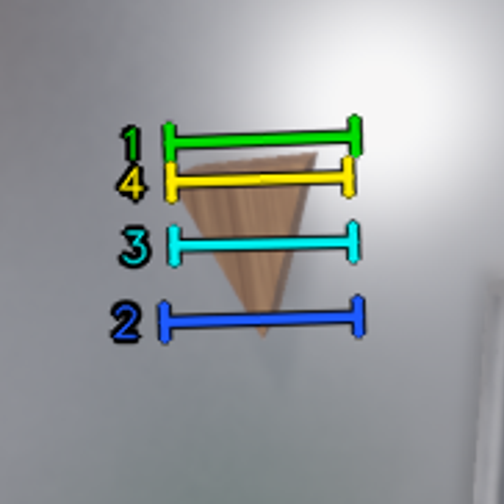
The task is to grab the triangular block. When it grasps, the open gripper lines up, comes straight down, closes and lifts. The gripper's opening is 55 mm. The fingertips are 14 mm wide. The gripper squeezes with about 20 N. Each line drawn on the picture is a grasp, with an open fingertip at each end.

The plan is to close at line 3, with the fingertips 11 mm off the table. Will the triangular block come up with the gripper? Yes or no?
Yes
